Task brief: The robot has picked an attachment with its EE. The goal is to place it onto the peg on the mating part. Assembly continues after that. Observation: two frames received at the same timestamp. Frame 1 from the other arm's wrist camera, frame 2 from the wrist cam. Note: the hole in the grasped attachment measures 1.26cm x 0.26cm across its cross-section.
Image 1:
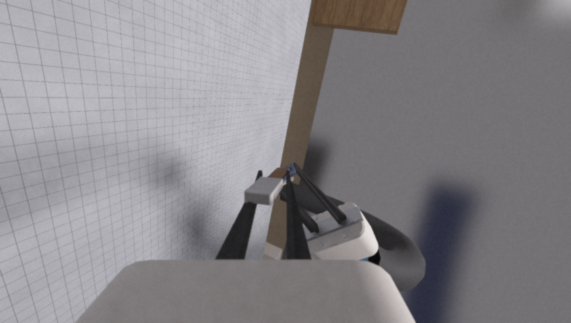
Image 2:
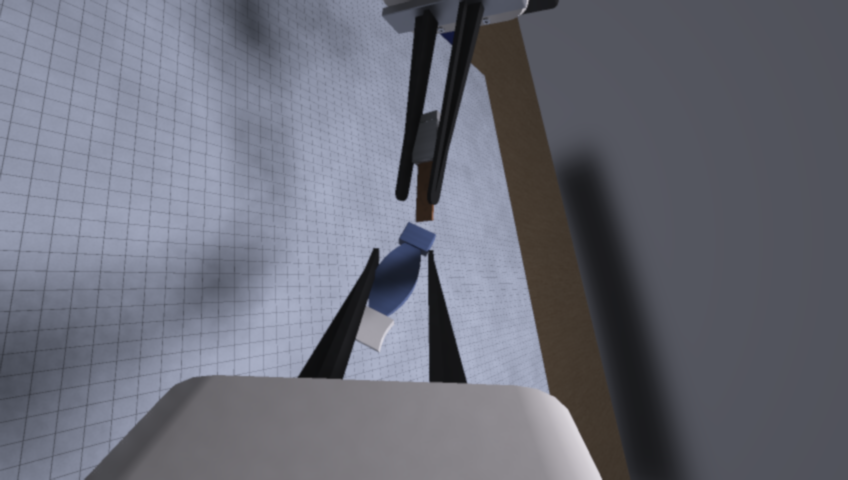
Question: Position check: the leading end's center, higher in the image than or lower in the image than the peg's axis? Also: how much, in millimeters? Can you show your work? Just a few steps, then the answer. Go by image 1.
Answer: Leading end at (285, 171), peg at (283, 168)
Gap along the axis ≈ 7.1 mm
Pushed straight on, it lands at (284, 173)
Its miss has a component of 4.1 px down in the image
Scale that way ≈ 1.03 px/mm
Offset = 4.1 / 1.03 = 4.0 mm
So: 4.0 mm lower
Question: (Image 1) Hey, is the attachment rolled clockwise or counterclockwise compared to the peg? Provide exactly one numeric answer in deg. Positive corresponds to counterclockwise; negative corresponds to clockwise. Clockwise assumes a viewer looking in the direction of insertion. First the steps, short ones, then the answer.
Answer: Across its leading end, its midline runs from (277, 175) to (294, 166)
Matched to the peg, that would run from (276, 170) to (295, 171)
So it's rolled about 31° clockwise
So: -31
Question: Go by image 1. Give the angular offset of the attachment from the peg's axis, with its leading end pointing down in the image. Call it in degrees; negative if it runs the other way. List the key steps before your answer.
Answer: Leading end at (285, 171)
50 mm back along its center line: (284, 177)
If it were straight, that would be at (294, 159)
The difference has a component of 16.8 px down in the image
At about 0.81 px/mm, that's 16.8 / 0.81 = 20.7 mm
Its back end leans asin(20.7 / 50) = 24° that way, so its leading end points up in the image
So: -24
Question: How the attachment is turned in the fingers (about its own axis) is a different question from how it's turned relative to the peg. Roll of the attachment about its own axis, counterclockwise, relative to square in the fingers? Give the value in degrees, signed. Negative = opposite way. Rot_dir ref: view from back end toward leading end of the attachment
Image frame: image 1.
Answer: -3
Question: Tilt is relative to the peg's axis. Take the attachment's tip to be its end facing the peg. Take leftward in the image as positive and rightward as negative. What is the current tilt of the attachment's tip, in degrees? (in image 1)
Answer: -13°
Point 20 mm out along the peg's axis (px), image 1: (287, 163)
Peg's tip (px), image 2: (424, 221)
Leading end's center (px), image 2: (421, 230)
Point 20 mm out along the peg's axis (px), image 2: (423, 252)
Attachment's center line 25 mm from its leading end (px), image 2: (403, 265)
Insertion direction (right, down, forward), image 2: [0.04, -0.98, 0.19]
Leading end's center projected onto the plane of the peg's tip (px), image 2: (422, 219)
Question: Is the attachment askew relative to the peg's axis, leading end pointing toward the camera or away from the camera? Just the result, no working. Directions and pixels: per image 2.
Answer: Away
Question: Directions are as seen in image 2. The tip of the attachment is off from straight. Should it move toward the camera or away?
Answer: toward
